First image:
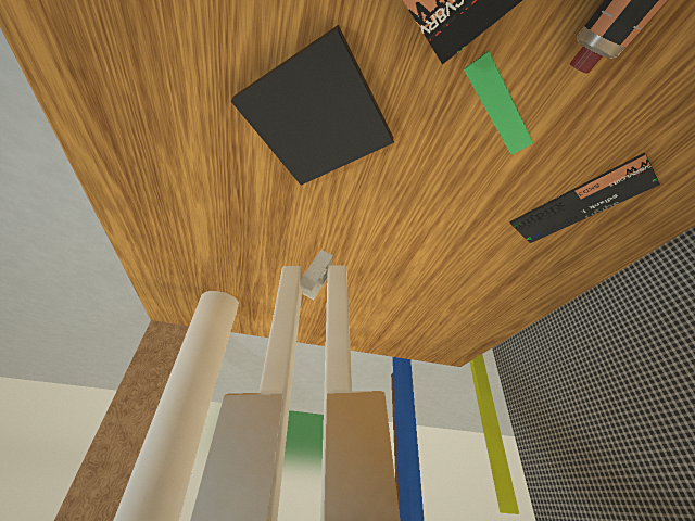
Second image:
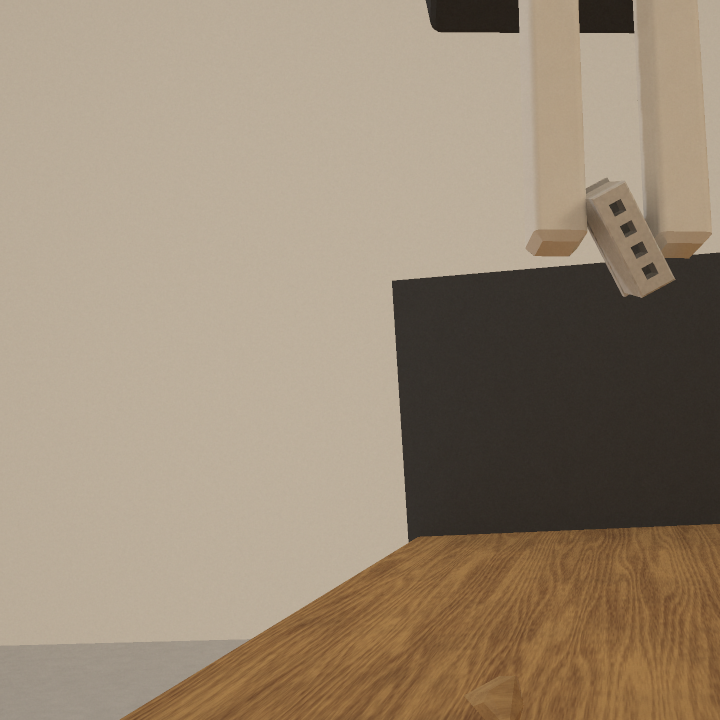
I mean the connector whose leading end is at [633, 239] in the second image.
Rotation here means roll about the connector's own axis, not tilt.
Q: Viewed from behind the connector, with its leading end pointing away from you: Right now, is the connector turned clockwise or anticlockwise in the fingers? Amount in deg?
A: Clockwise, 29 degrees

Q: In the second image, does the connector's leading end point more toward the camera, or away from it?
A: Toward

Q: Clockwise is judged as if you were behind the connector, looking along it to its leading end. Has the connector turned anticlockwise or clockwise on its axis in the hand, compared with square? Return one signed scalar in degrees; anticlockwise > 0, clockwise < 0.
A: -29

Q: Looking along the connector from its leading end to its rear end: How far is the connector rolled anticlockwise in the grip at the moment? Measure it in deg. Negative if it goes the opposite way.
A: 29
